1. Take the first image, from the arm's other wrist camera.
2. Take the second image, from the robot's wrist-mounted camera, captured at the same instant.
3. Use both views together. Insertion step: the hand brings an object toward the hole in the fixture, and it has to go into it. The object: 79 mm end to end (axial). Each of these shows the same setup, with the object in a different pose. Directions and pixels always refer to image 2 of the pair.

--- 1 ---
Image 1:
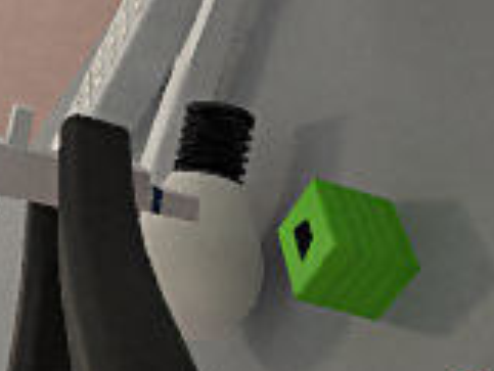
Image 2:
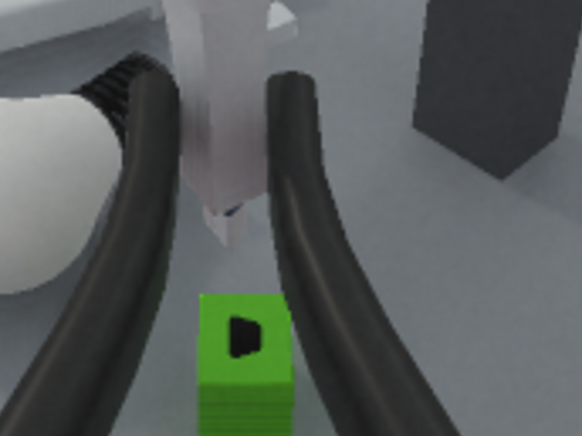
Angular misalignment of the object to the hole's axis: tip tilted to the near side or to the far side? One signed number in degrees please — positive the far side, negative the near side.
2

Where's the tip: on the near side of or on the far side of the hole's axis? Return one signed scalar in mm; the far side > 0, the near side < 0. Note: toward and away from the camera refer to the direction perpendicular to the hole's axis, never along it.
2.8

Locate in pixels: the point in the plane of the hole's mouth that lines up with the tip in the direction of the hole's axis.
[227, 321]

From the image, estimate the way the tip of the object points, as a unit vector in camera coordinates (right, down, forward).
[0.04, 0.78, 0.63]

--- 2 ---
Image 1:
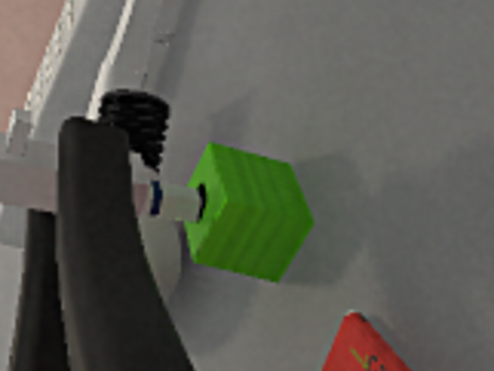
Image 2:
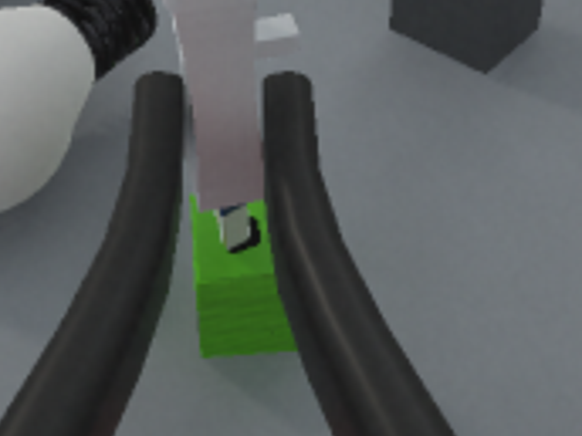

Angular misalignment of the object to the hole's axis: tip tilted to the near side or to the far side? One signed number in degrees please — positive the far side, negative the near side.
2

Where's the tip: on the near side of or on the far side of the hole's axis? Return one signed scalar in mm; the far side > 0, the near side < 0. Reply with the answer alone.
0.2

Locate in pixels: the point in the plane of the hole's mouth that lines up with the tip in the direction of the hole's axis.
[233, 230]

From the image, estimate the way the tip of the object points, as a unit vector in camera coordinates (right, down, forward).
[0.08, 0.77, 0.63]

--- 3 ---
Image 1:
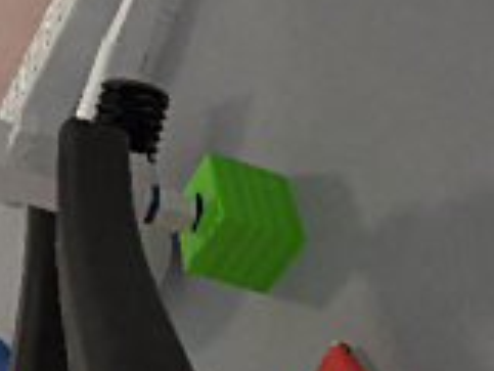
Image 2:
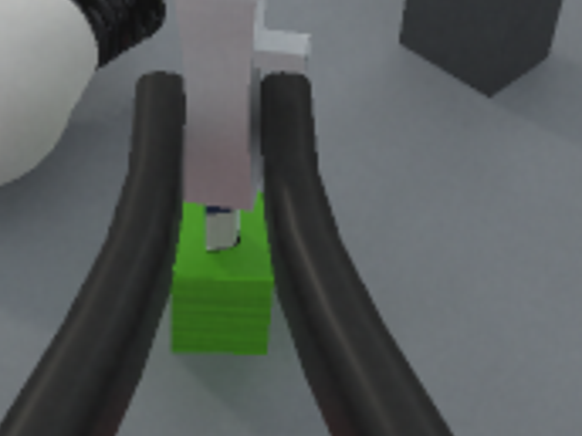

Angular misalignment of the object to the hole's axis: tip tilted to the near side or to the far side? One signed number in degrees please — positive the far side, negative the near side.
-1

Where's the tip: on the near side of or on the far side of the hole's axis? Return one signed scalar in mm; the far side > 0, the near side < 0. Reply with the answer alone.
-1.3

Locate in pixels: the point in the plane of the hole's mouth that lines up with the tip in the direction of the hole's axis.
[223, 238]

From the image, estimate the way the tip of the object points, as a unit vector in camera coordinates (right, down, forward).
[0.00, 0.80, 0.60]
